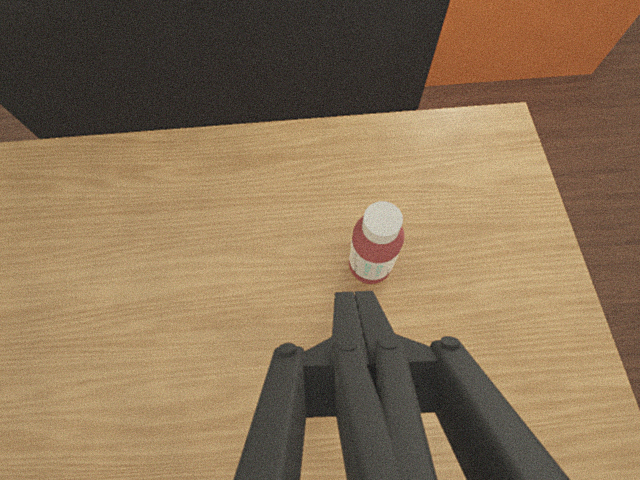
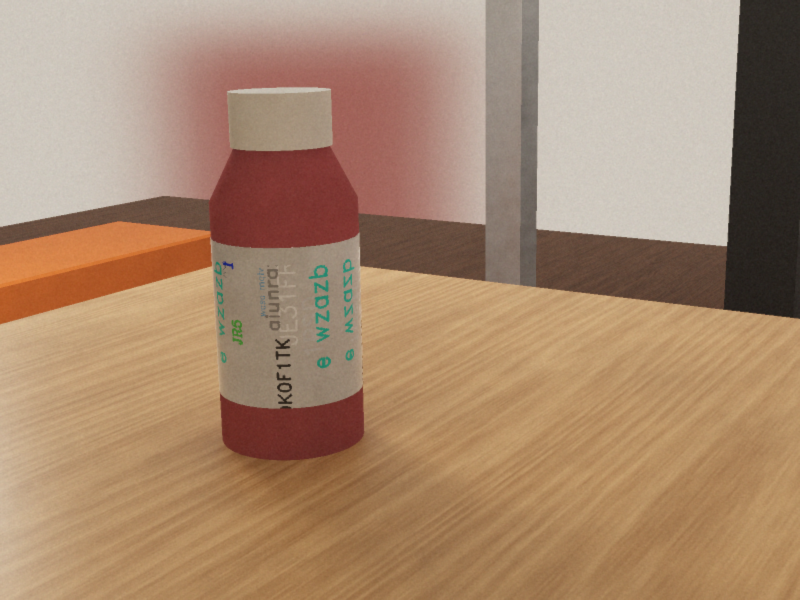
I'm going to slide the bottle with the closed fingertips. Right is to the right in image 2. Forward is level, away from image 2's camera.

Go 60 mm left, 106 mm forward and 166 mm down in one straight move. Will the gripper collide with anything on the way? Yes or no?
Yes
